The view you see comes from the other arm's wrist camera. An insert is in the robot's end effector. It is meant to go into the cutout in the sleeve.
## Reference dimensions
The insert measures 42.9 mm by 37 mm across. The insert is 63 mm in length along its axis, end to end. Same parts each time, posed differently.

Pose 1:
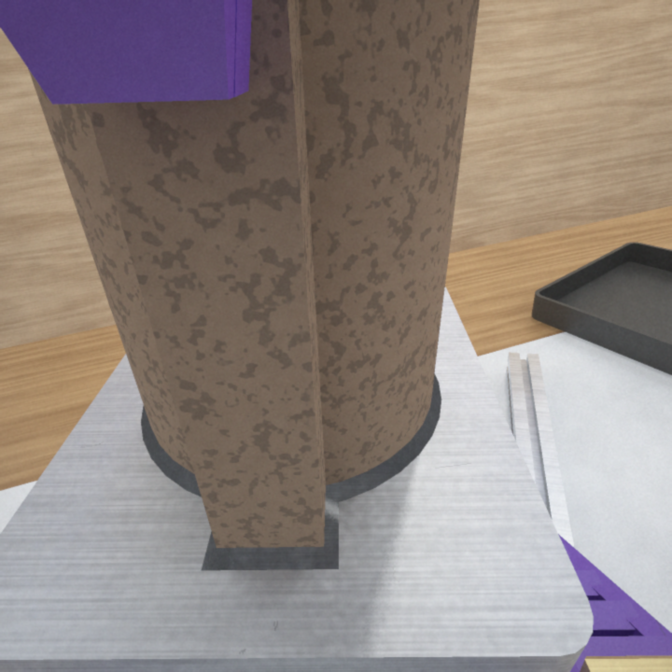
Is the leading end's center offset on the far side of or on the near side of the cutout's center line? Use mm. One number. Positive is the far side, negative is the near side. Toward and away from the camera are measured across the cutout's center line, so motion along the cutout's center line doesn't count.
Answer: 0.0

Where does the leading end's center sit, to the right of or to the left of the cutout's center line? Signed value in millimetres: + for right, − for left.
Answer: 0.0

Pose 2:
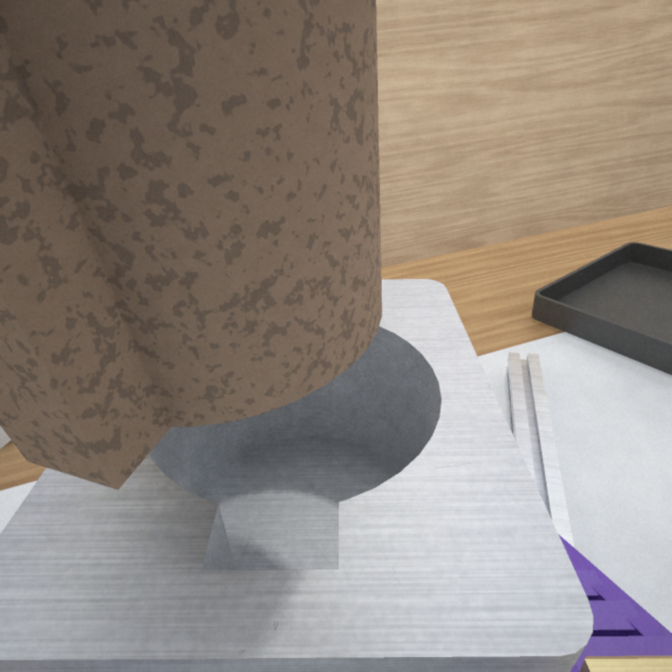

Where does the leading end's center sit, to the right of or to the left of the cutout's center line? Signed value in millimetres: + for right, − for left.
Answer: -6.9

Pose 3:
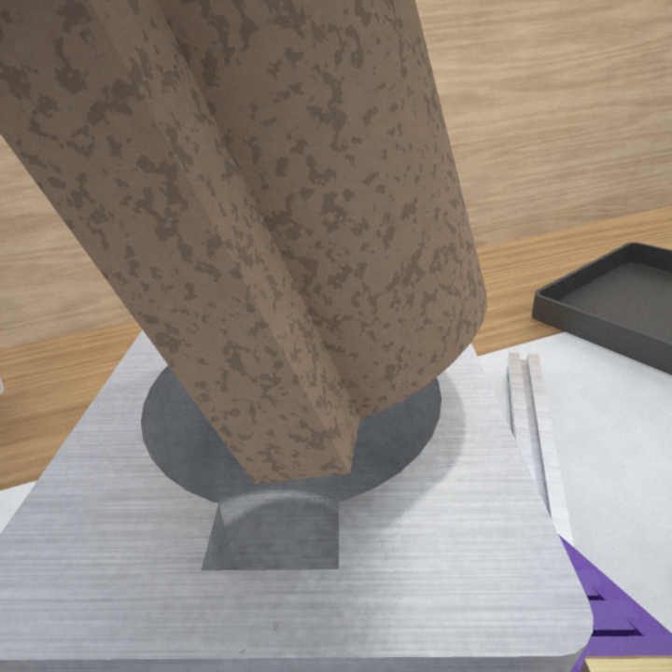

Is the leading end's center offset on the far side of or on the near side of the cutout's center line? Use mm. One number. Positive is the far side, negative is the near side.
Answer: 2.5

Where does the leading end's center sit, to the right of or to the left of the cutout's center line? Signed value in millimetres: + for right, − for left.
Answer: 7.6

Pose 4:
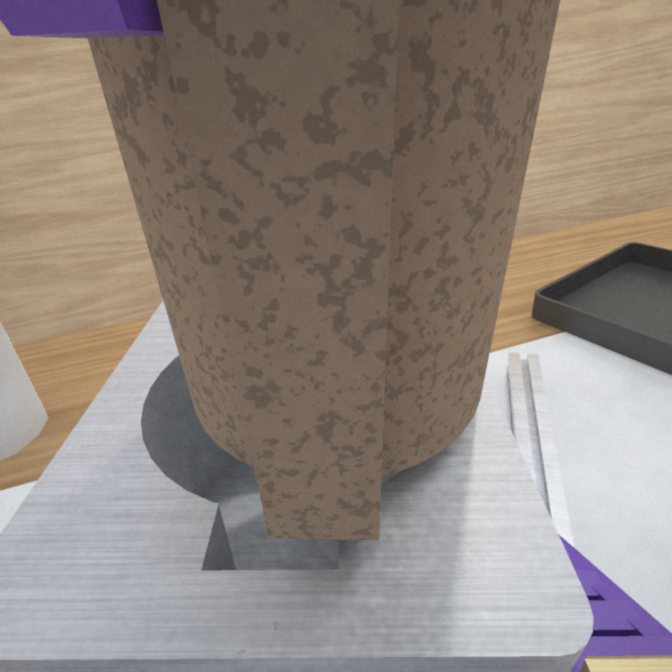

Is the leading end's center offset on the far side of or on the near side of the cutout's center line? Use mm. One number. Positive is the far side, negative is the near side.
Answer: -0.7

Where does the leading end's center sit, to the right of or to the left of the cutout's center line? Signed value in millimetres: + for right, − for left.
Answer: 5.9
